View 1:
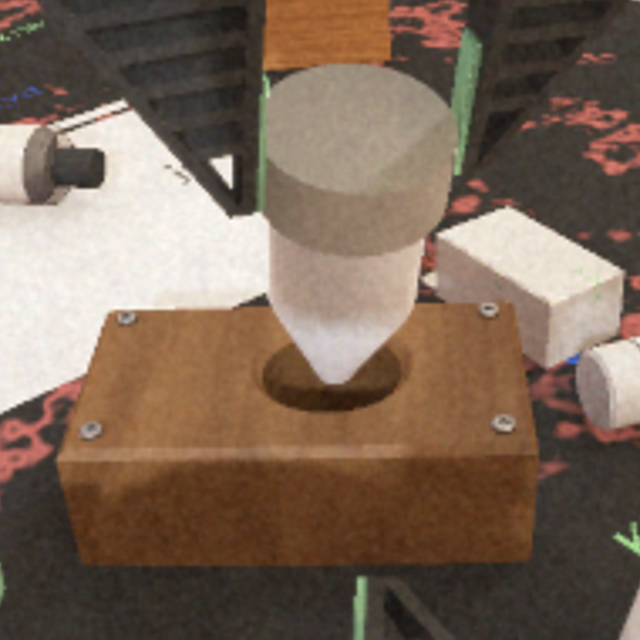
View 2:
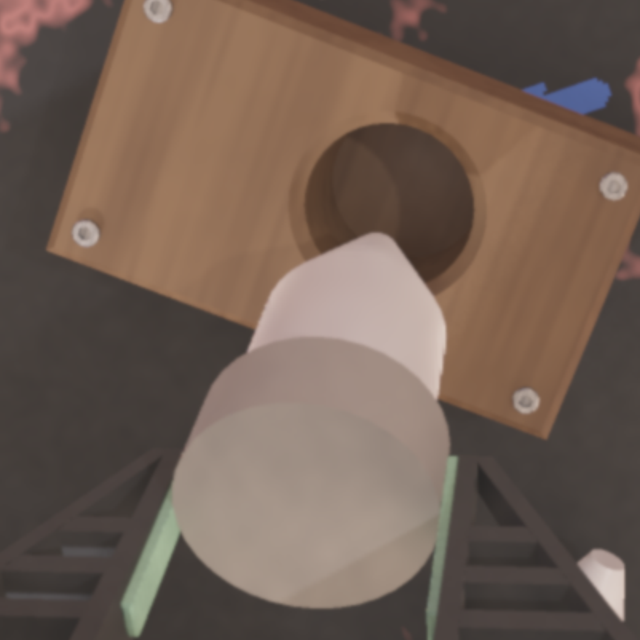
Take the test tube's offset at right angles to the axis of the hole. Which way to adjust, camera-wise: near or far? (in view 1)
Far.
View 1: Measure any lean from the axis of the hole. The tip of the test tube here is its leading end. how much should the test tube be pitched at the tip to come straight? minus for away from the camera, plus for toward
+17°
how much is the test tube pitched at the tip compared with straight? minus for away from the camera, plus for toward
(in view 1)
-17°
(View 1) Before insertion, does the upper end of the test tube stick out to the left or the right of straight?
right
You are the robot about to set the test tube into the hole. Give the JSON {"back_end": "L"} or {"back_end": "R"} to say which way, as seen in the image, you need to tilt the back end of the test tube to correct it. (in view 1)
{"back_end": "L"}
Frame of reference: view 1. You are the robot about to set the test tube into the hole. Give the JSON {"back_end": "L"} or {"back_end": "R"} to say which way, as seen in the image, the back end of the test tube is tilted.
{"back_end": "R"}
